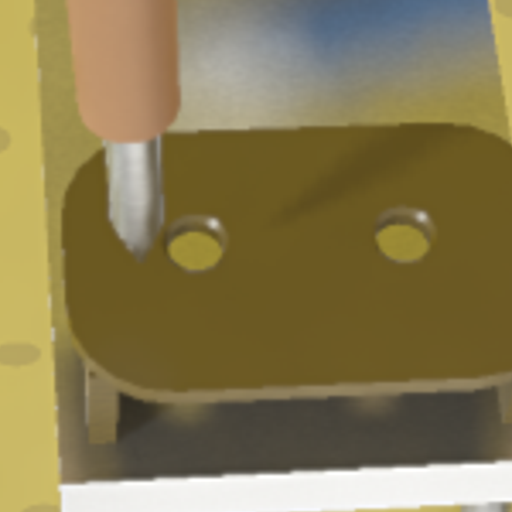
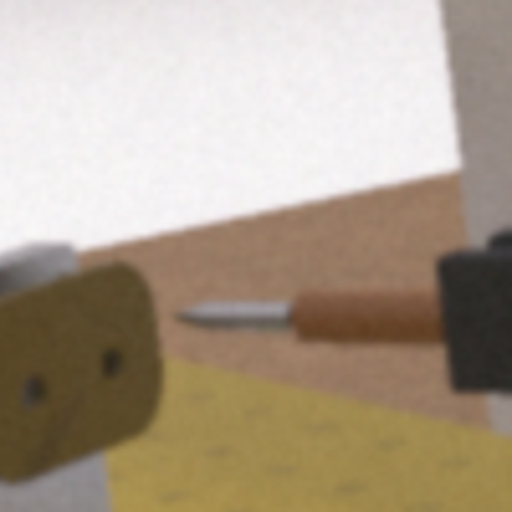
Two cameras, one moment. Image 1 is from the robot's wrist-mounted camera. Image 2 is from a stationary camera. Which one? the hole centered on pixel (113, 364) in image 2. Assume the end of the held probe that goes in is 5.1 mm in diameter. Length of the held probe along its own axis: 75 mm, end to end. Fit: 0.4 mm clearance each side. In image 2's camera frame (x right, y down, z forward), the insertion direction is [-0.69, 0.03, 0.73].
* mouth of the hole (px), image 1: (195, 243)
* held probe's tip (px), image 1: (141, 259)
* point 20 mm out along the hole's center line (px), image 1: (204, 133)
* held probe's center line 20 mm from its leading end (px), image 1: (132, 145)
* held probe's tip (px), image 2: (172, 316)
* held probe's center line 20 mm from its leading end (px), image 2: (270, 316)
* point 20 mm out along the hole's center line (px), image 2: (206, 367)
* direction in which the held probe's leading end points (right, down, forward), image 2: [-0.73, 0.04, 0.69]
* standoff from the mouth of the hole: 9.3 mm
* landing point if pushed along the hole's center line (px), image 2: (129, 315)
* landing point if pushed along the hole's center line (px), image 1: (139, 306)

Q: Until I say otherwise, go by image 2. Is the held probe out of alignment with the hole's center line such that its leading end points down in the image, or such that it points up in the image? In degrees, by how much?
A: 1 deg down

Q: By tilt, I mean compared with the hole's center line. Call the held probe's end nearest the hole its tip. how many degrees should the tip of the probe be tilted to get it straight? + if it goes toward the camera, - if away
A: -3°

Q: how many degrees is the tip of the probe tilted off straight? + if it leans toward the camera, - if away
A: +3°

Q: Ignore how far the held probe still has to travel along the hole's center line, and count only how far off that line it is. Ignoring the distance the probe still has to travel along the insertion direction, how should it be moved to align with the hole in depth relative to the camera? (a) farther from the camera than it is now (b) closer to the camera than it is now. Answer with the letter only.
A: b

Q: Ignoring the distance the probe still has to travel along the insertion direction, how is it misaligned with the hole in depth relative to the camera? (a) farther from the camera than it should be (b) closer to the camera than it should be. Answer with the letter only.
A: a

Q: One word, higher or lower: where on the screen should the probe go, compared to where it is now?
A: lower

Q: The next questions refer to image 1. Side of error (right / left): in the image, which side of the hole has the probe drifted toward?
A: Left

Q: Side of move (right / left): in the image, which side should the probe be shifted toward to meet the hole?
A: Right
